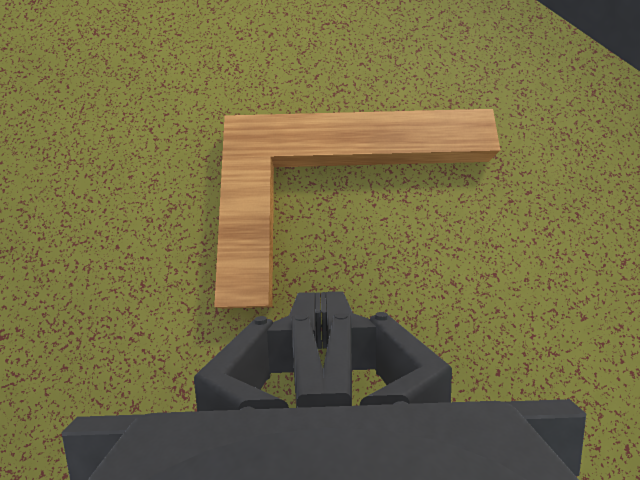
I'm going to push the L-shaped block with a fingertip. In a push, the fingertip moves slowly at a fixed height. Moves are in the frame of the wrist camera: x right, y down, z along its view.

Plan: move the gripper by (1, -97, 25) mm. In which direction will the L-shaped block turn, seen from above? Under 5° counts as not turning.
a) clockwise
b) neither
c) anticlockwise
b

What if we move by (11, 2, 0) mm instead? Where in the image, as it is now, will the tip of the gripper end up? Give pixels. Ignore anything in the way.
(342, 312)

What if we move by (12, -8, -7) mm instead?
(347, 295)
